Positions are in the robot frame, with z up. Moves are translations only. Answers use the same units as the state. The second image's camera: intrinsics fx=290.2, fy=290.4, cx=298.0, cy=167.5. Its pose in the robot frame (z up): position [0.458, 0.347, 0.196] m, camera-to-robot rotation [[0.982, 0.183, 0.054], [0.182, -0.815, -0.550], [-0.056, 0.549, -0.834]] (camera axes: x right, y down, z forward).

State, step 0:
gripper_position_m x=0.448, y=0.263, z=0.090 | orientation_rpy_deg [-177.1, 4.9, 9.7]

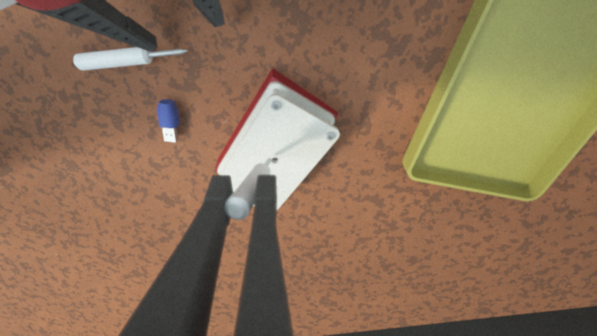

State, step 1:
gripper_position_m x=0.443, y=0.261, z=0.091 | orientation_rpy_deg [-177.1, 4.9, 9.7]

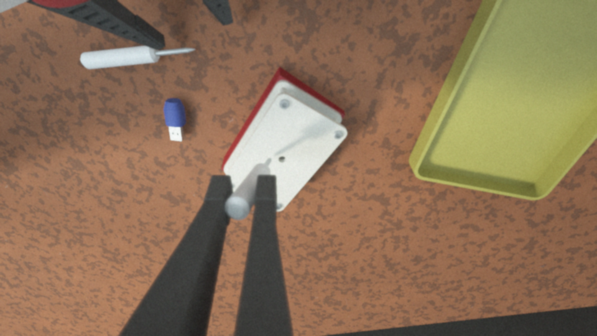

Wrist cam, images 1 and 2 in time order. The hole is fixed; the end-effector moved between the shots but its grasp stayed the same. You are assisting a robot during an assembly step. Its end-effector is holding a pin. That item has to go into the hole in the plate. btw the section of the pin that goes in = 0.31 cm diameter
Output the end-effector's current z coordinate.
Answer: 0.091

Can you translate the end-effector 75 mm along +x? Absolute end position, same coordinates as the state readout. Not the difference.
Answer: x=0.518, y=0.261, z=0.091

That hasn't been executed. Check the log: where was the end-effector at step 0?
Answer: x=0.448, y=0.263, z=0.090
